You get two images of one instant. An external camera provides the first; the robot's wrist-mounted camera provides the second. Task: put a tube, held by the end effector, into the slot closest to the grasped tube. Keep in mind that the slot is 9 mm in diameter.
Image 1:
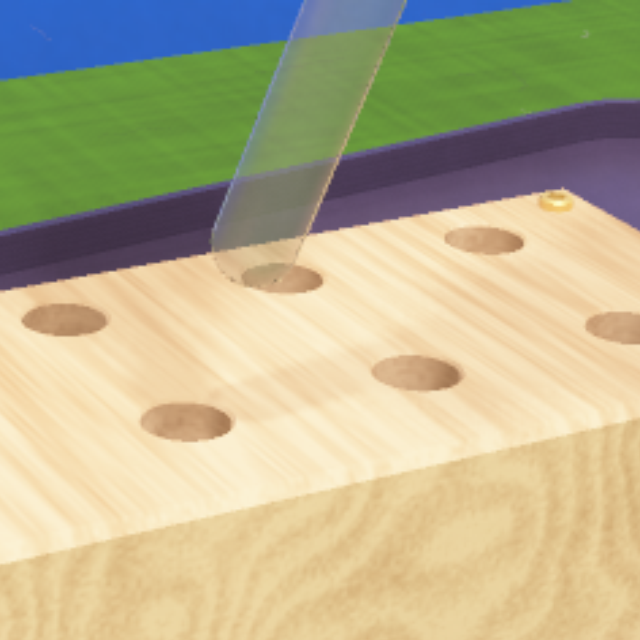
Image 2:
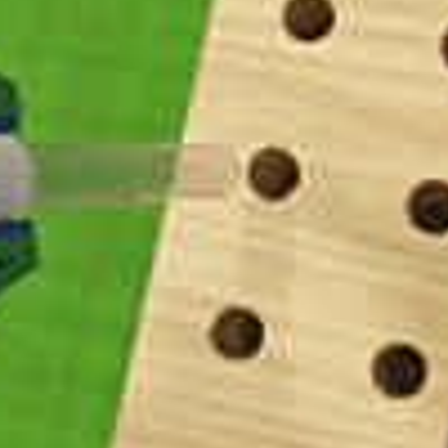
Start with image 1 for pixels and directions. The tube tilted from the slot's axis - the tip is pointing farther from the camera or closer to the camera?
Farther

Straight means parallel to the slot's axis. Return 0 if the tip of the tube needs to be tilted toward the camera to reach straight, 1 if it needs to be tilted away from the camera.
0

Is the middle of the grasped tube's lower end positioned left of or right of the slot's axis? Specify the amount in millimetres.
Right, 4.5 mm

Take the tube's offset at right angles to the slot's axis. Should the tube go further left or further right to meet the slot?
left

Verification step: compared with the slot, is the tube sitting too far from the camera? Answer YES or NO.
NO

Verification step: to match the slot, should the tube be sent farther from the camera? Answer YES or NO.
YES

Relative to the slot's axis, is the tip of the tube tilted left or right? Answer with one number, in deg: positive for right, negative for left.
-17

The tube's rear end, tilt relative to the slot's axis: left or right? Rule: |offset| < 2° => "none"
Right

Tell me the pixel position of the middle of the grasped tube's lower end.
(240, 279)

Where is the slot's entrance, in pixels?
(186, 419)

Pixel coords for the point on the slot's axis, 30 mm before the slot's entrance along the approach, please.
(199, 123)

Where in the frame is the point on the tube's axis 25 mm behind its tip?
(338, 42)

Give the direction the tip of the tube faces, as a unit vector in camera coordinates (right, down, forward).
[-0.30, 0.74, 0.61]

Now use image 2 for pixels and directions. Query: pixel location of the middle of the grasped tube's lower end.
(226, 169)

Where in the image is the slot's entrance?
(273, 173)

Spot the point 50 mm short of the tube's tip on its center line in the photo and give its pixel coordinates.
(46, 176)

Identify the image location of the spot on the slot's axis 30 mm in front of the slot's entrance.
(244, 146)

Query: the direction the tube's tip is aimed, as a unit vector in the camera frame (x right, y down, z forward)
[0.44, -0.02, 0.90]

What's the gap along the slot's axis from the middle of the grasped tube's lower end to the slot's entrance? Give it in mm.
16.0 mm

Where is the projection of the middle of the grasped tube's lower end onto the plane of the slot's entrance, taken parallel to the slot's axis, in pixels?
(243, 182)

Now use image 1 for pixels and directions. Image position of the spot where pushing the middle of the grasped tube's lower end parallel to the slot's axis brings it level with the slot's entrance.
(231, 433)
